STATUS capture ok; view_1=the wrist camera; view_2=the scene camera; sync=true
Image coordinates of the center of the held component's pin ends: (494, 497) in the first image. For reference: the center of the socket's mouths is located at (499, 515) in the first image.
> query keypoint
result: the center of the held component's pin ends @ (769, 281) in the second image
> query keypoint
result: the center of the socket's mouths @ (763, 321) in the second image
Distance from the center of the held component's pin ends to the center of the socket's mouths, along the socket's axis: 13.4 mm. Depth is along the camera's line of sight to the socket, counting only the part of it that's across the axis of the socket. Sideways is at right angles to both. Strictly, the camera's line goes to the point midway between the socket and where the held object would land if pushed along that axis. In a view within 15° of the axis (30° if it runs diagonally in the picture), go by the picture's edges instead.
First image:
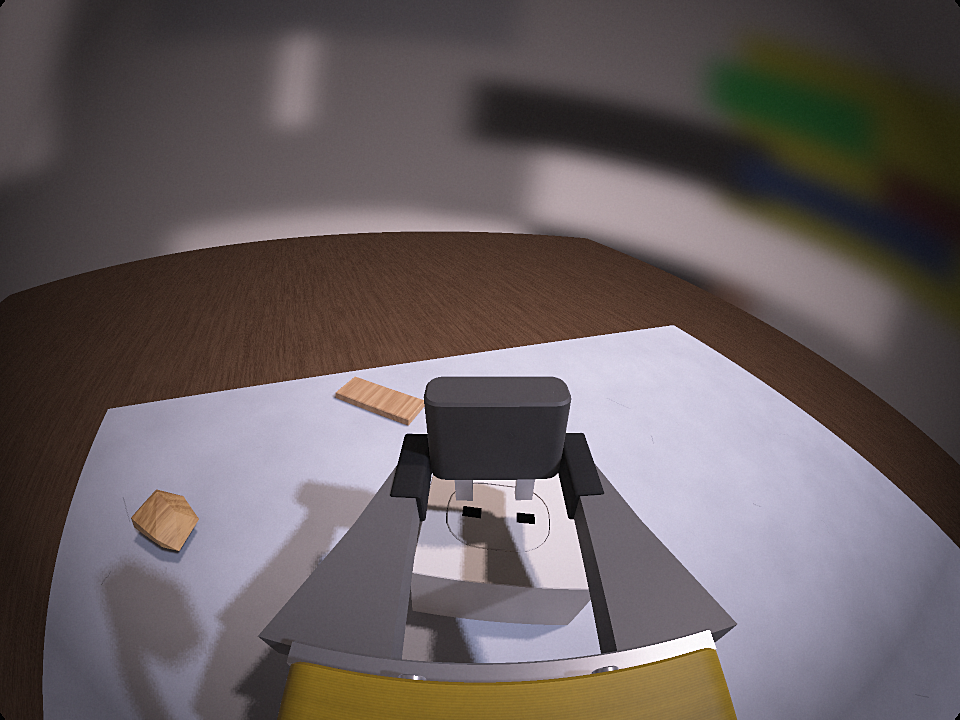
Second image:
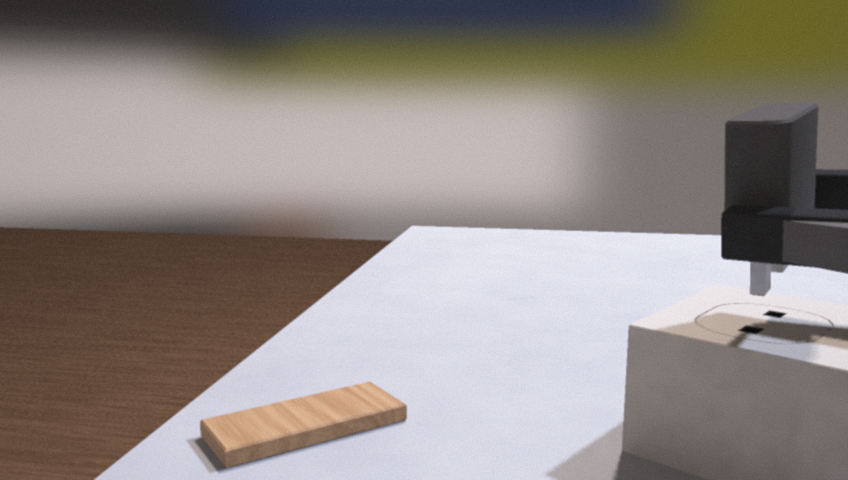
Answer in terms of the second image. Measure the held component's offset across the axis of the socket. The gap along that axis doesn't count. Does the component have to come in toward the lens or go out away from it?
out
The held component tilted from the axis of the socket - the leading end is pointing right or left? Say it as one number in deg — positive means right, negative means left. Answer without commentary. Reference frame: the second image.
3
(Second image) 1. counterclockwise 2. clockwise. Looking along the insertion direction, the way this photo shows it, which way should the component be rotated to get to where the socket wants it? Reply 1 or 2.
2
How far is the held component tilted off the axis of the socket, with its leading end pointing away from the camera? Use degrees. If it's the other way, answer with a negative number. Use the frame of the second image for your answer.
6
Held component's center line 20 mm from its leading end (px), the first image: (495, 459)
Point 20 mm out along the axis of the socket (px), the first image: (507, 484)
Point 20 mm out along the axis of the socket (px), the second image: (769, 255)
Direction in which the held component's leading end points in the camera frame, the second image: [0.09, 0.96, 0.25]
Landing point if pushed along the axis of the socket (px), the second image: (765, 325)
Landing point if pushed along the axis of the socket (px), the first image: (489, 517)
